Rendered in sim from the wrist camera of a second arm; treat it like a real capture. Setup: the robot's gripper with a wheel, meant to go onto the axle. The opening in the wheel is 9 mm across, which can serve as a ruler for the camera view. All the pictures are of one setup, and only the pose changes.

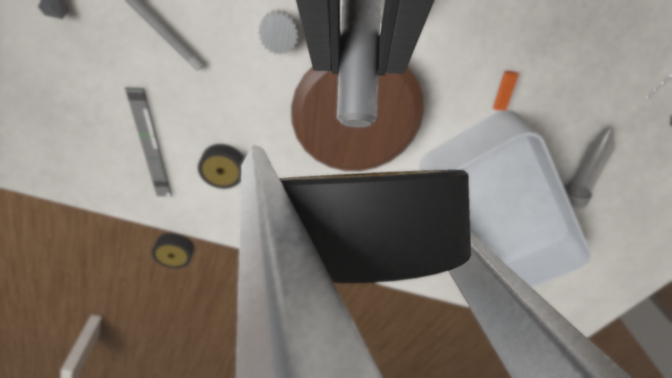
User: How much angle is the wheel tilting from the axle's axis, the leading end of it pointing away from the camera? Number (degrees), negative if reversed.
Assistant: -8.0

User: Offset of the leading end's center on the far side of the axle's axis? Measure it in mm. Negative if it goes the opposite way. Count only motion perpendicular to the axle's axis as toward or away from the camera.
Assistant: 0.7
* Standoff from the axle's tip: 11.1 mm

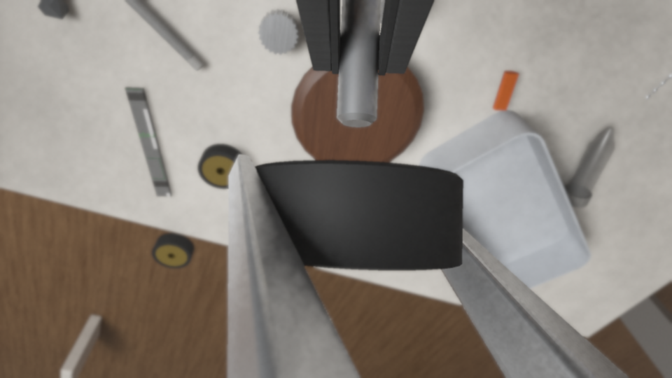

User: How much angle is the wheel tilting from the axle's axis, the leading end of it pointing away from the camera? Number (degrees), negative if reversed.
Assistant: 0.0

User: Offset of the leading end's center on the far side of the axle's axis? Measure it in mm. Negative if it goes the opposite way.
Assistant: 0.0
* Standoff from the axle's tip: 11.5 mm

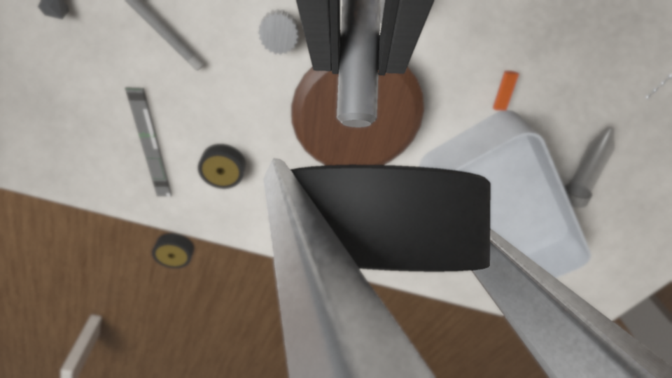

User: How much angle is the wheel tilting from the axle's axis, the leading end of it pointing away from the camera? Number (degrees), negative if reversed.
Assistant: 0.0

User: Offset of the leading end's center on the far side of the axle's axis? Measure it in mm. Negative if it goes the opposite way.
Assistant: 2.4
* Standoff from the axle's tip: 11.7 mm
